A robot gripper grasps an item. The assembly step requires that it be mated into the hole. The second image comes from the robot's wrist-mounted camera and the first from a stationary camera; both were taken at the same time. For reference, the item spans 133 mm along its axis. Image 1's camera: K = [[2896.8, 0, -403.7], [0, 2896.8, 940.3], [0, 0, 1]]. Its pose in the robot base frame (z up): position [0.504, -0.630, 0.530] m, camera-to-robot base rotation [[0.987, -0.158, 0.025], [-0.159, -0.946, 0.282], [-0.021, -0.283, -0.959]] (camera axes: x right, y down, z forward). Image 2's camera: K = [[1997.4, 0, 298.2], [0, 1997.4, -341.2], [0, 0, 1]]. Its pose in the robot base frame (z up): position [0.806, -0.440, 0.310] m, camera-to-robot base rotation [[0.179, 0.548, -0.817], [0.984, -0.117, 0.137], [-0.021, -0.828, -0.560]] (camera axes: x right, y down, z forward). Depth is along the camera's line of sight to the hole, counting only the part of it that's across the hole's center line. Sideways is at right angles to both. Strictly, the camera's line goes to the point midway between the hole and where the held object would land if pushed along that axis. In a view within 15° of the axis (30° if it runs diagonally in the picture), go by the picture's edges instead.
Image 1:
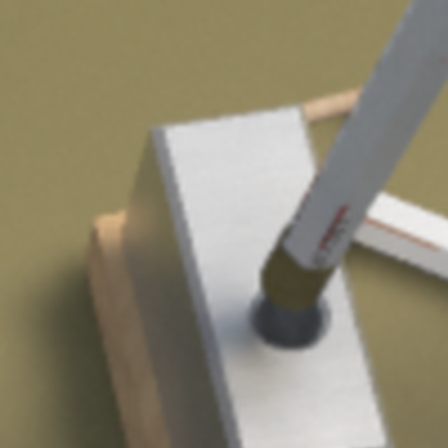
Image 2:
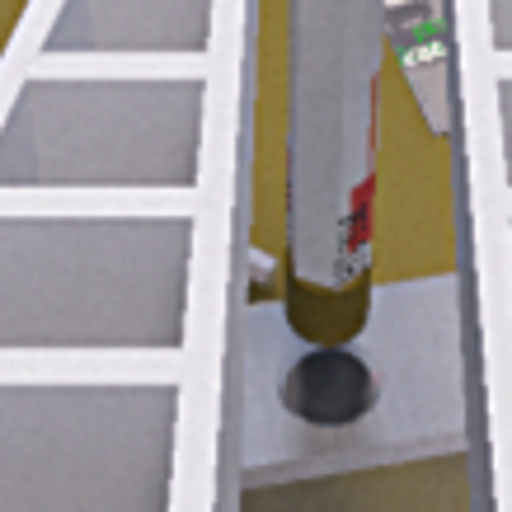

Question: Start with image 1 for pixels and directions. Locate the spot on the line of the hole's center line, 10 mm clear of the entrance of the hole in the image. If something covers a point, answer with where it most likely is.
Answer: [302, 285]

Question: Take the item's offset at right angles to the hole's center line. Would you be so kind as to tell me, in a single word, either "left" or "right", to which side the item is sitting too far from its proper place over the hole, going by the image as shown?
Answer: left

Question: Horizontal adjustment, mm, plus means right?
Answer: 2.0 mm

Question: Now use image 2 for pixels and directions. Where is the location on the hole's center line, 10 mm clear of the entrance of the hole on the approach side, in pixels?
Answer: [328, 330]

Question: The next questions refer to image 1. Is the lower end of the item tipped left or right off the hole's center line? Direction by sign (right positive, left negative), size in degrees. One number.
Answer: -4

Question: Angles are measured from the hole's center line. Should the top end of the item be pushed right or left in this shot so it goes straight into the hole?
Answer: Left.

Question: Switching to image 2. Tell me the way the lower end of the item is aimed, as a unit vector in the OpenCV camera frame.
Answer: [-0.01, 0.77, 0.63]

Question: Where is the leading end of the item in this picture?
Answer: [326, 312]

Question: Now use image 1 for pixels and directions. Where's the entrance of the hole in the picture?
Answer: [290, 315]

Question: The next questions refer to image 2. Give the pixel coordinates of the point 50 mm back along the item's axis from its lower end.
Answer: [334, 56]

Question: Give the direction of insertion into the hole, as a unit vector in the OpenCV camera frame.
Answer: [0.02, 0.83, 0.56]

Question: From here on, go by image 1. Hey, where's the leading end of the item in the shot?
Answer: [289, 284]

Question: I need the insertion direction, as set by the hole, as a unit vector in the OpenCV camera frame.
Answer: [0.02, 0.28, 0.96]

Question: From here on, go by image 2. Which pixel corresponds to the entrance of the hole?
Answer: [329, 380]

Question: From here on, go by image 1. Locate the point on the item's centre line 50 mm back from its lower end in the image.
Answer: [390, 108]

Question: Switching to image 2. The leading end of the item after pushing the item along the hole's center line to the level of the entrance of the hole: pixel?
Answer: [328, 365]

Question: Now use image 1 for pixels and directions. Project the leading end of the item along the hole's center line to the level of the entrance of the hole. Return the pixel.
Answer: [276, 316]

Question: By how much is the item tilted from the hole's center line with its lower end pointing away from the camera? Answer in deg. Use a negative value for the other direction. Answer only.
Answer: -4

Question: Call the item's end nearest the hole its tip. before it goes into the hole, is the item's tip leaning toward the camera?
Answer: yes

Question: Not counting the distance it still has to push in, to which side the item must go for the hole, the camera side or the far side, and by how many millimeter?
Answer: To the far side, 1.0 mm.

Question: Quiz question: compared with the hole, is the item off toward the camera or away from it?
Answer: Toward it

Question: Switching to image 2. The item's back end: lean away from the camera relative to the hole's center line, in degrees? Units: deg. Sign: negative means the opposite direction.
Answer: -5

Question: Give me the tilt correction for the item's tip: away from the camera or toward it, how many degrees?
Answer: Toward the camera, 5°
